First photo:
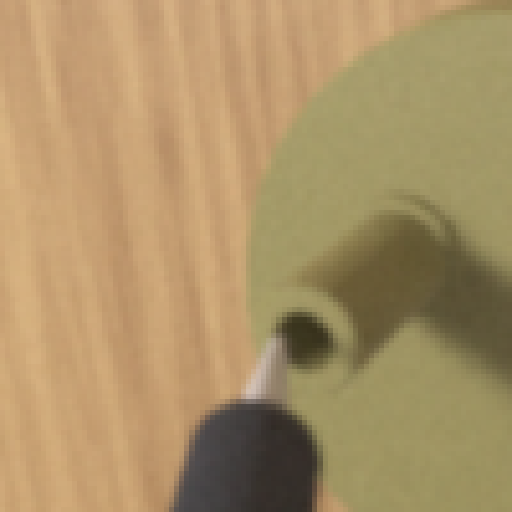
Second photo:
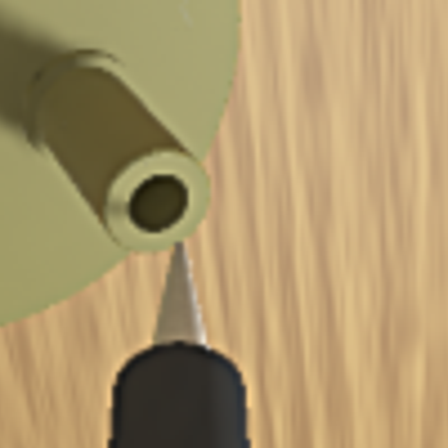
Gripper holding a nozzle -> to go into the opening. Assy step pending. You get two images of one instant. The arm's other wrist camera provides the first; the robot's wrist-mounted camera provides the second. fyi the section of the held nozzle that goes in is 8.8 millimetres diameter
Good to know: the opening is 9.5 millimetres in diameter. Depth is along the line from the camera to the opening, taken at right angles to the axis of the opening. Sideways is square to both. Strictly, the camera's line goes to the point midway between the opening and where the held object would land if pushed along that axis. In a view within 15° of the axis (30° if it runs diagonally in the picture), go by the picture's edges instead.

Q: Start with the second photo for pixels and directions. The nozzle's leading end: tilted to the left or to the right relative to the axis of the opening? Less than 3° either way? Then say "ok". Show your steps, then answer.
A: Leading end at [179, 246]
30 mm back along its center line: [179, 372]
If it were straight, that would be at [271, 359]
The difference has a component of 79.4 px to the left
At about 8.26 px/mm, that's 79.4 / 8.26 = 9.6 mm
Its back end leans asin(9.6 / 30) = 19° that way, so its leading end points to the right
Answer: right
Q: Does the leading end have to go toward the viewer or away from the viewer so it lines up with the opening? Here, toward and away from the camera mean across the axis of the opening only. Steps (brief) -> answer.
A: The second photo: leading end at [179, 246], opening at [158, 203]
The first photo: leading end at [278, 342], opening at [304, 341]
Let g be the gap along the axis, d the offset away from the second photo's camera, and s the offset to the right in the second photo
s ≈ -1.6 mm
In the second photo it looks 6.5 mm out along the axis: 0.57 g + 0.82 d + 0.01 s = 6.5
In the first photo it looks 2.7 mm out along the axis: 0.58 g - 0.16 d + 0.8 s = 2.7
Solving: g = 7.6 mm, d = 2.7 mm
Answer: toward
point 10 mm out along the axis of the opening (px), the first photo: [272, 369]
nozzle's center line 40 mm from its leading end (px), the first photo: [250, 482]
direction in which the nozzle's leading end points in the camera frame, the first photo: [-0.04, -0.24, 0.97]
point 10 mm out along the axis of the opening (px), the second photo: [184, 235]
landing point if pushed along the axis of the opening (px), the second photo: [159, 222]
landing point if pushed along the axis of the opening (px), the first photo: [302, 321]
